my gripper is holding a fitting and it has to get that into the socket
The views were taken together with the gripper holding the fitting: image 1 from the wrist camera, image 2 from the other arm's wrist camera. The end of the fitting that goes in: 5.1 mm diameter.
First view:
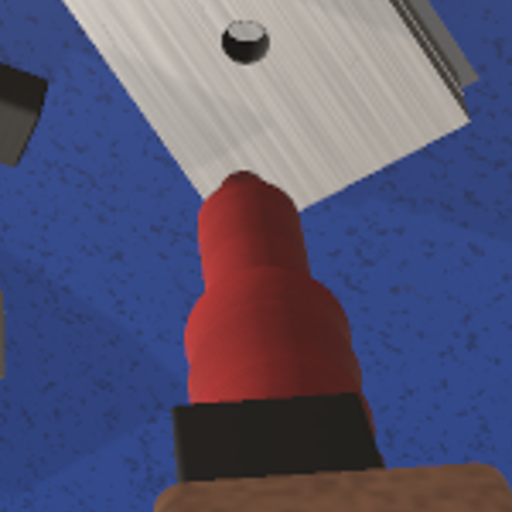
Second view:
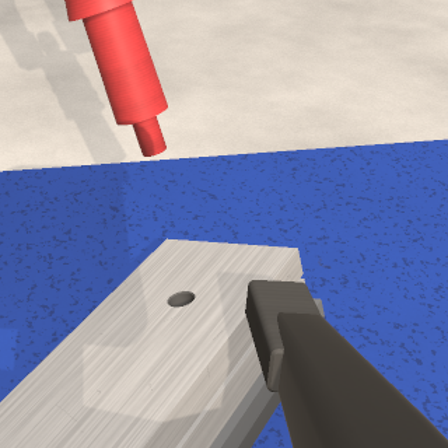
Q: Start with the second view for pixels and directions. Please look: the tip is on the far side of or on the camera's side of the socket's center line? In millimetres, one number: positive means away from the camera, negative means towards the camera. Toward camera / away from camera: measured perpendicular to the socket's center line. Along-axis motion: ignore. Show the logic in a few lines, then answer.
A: The second view: tip at (154, 152), socket at (181, 299)
The first view: tip at (243, 190), socket at (245, 42)
Let g be the gap along the axis, d the offset away from the second view's camera, and s the offset to the right in the second view
s ≈ 2.9 mm
In the second view it looks 29.6 mm out along the axis: 0.86 g + 0.51 d - 0.01 s = 29.6
In the first view it looks 0.6 mm across the axis (right is positive): 0.96 d - 0.28 s = 0.6
Solving: g = 33.6 mm, d = 1.5 mm
So: 1.5

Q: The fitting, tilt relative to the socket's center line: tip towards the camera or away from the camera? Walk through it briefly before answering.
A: Tip at (154, 152)
20 mm back along its center line: (122, 57)
If it were straight, that would be at (129, 56)
The difference has a component of 1.9 px away from the camera
At about 1.16 px/mm, that's 1.9 / 1.16 = 1.6 mm
Its back end leans asin(1.6 / 20) = 5° that way, so its tip points towards the camera
So: towards

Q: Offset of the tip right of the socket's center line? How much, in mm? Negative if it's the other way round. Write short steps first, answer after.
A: Tip at (154, 152), socket at (181, 299)
Gap along the axis ≈ 33.5 mm
Pushed straight in, it lands at (192, 292)
Its miss has a component of 13.2 px right
Scale that way ≈ 4.63 px/mm
Offset = 13.2 / 4.63 = 2.9 mm
So: 2.9
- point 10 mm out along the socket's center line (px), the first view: (243, 74)
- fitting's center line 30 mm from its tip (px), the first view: (267, 342)
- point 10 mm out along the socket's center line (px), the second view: (170, 259)
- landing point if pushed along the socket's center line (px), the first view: (249, 65)
